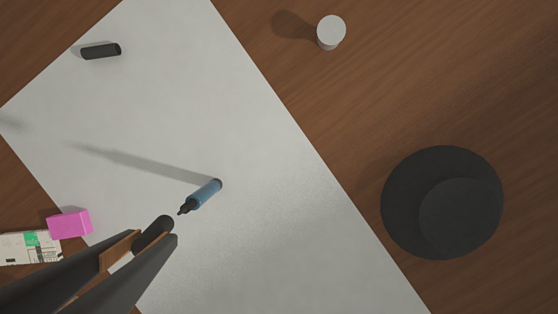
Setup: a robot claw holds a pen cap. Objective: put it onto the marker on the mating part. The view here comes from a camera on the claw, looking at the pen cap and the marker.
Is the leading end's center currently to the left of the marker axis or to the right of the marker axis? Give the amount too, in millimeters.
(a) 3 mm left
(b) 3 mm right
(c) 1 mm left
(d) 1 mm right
b
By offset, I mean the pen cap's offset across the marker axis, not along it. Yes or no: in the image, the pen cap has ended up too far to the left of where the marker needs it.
No
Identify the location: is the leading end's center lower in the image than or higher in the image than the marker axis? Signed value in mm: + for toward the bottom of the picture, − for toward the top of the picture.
-3
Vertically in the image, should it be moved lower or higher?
Lower
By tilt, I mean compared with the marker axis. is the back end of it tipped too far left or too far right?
right
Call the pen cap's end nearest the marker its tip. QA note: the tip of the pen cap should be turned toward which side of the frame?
Right
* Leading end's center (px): (164, 223)
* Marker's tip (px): (178, 214)
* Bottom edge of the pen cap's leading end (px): (165, 232)
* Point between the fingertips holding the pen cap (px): (153, 237)
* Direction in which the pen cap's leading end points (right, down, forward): [-0.07, -0.13, 0.99]
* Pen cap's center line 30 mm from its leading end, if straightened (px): (136, 245)
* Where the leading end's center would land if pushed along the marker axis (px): (183, 209)
